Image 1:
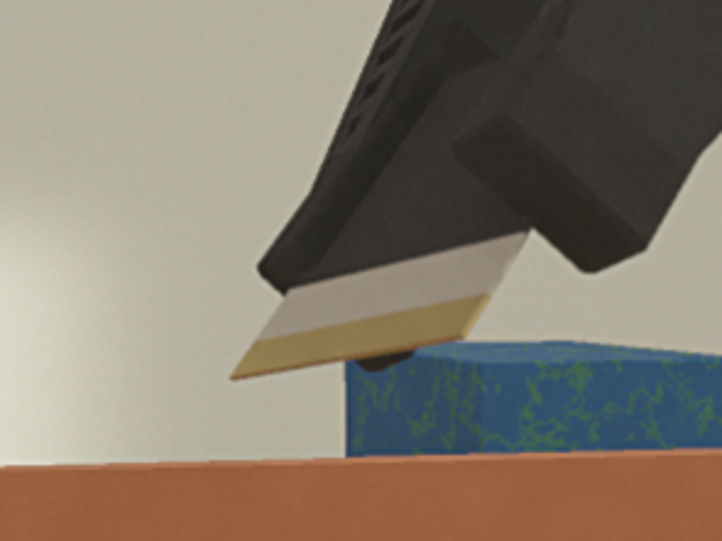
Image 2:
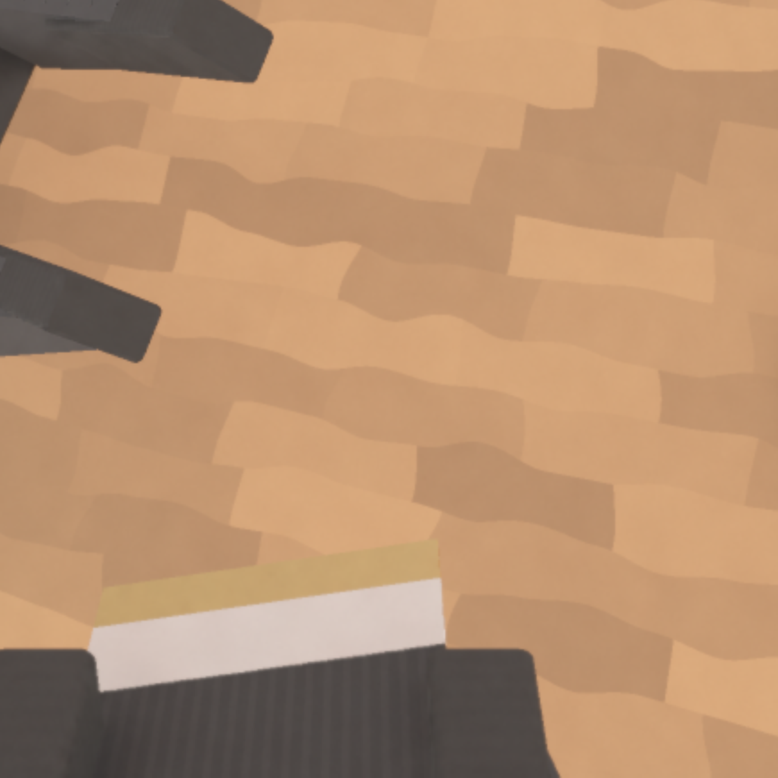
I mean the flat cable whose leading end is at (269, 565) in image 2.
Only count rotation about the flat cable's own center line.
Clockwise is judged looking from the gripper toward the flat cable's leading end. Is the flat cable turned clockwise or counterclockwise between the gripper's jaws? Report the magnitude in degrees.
Counterclockwise, 11 deg
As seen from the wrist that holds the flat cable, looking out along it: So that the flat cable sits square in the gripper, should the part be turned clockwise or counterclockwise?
Clockwise
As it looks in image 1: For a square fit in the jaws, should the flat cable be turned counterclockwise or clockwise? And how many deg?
Counterclockwise, 11 deg
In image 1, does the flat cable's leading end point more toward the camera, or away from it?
Toward
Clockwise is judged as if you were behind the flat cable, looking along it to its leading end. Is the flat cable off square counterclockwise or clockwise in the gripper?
Counterclockwise
